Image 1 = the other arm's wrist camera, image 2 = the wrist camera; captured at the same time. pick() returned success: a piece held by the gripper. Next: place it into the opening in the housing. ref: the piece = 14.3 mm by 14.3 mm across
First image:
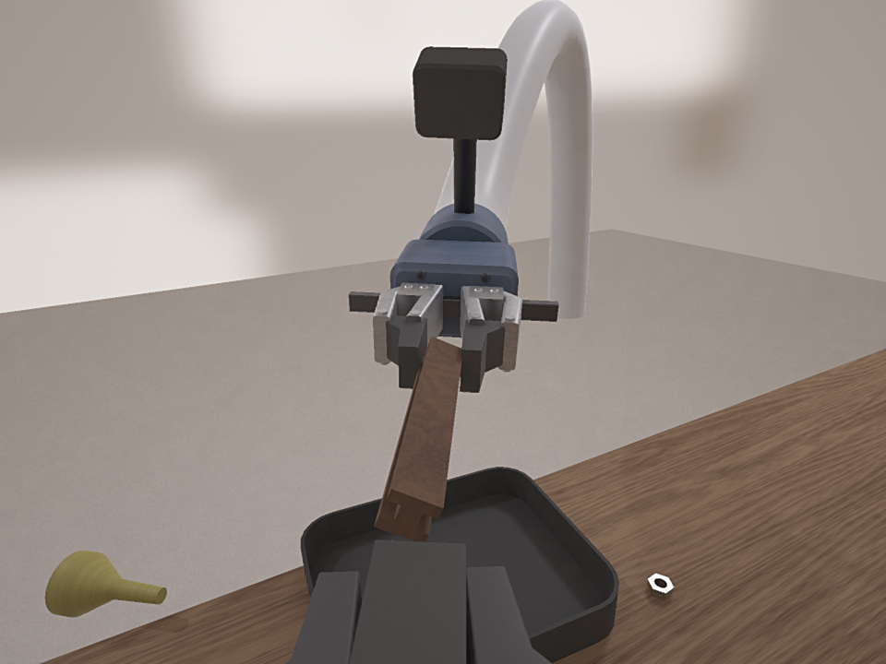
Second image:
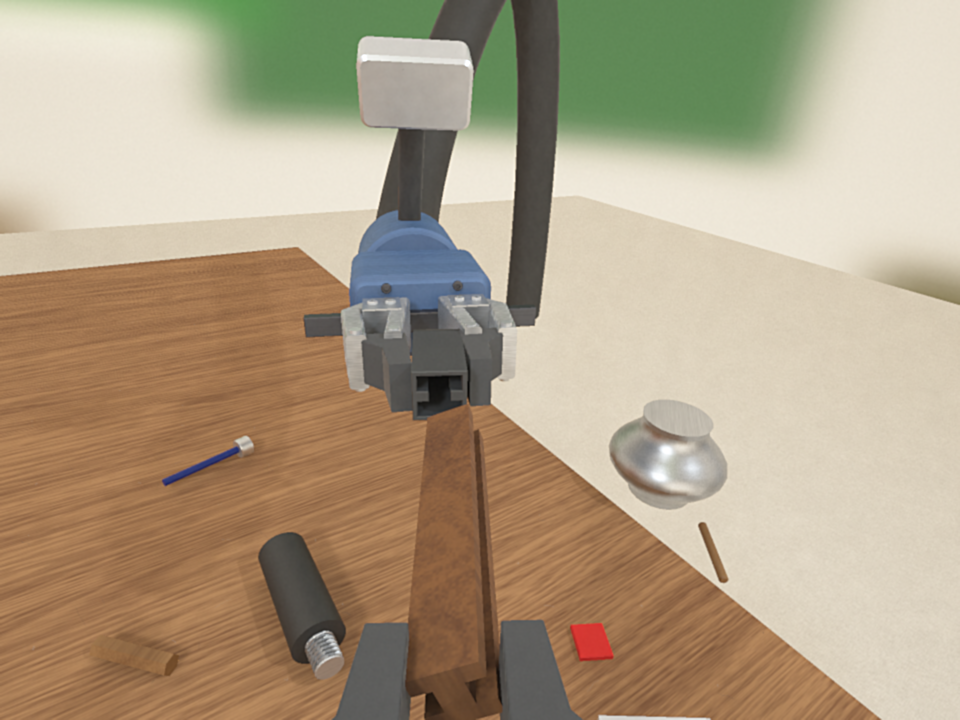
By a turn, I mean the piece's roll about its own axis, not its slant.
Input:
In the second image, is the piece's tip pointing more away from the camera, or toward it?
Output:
Away
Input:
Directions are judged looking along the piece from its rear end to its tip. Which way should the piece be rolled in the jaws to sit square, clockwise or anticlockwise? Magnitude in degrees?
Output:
20.8° clockwise
